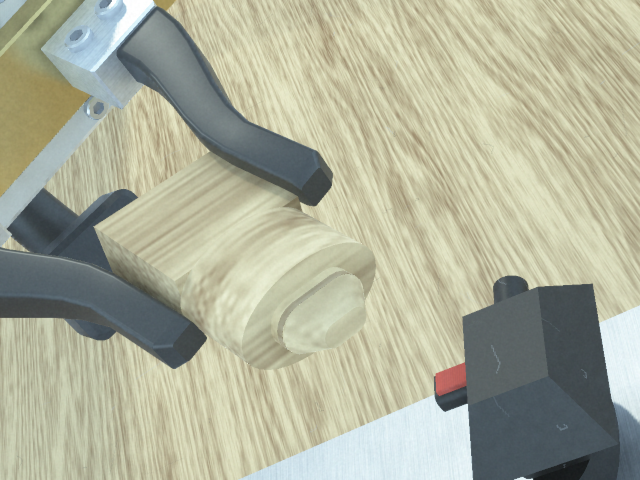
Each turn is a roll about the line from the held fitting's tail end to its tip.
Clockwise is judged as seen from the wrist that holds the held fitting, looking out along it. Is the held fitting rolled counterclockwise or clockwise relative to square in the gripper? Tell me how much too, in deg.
17.9 degrees counterclockwise
